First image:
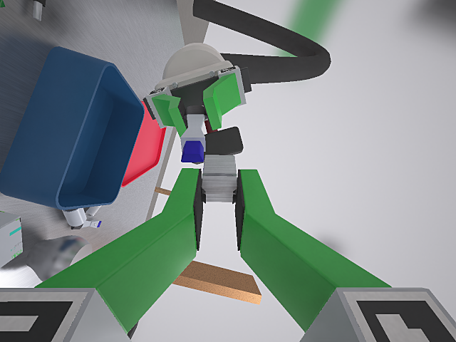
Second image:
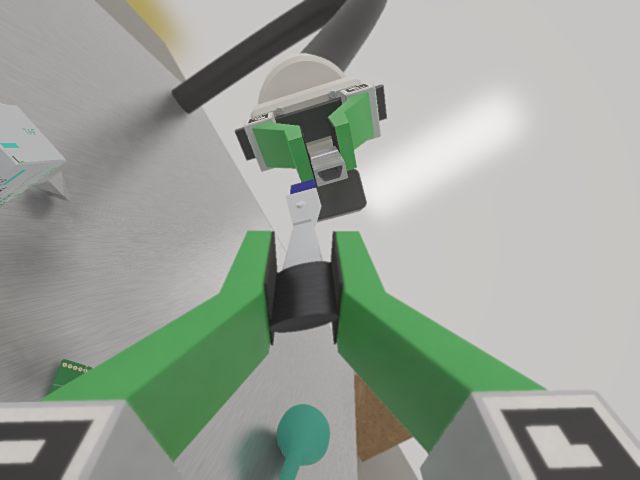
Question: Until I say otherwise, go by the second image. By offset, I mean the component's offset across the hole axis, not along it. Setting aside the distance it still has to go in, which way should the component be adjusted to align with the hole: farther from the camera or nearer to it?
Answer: Nearer
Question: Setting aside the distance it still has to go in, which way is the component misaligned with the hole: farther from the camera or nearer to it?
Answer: Farther
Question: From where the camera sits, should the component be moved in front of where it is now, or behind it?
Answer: in front
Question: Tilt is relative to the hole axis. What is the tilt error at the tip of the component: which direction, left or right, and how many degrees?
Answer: Right, 4°
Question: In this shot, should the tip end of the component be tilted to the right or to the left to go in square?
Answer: It should be tilted to the left.
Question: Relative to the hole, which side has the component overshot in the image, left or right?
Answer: Left
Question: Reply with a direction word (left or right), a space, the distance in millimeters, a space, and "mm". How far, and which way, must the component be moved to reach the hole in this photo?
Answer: right 12 mm
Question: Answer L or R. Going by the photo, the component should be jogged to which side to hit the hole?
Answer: R
